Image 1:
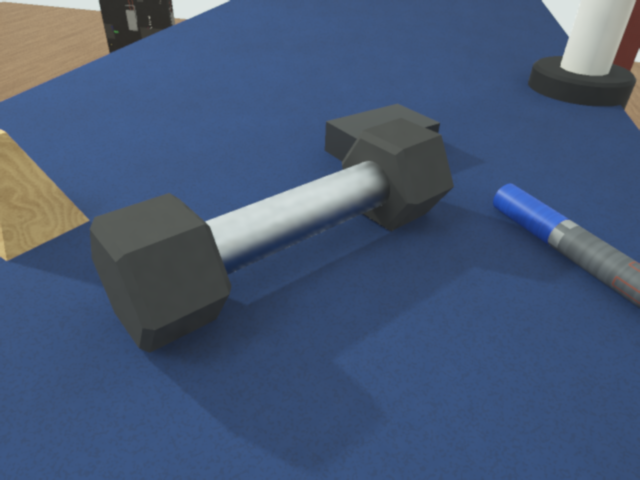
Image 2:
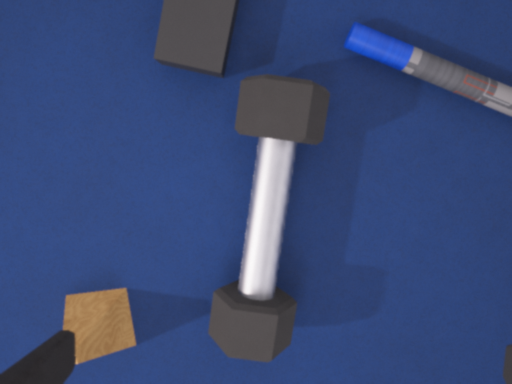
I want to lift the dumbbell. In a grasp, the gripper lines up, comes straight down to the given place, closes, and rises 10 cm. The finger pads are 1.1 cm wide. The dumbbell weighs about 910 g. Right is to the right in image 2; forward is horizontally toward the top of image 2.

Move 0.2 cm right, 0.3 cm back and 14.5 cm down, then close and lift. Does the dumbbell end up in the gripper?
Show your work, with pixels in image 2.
Open fingertips: (184, 231) and (361, 236)
Their height above the table: 3.9 cm
Way in: clear.
Between the pads: nothing. They close 0.3 cm short of it.
Answer: No

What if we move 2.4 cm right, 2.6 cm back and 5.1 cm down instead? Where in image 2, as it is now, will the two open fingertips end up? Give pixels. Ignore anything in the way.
(200, 343) and (480, 351)

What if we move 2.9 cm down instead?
(115, 302) and (449, 312)

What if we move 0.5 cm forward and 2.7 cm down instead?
(113, 288) and (454, 298)

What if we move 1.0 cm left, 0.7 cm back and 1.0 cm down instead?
(55, 354) and (443, 366)
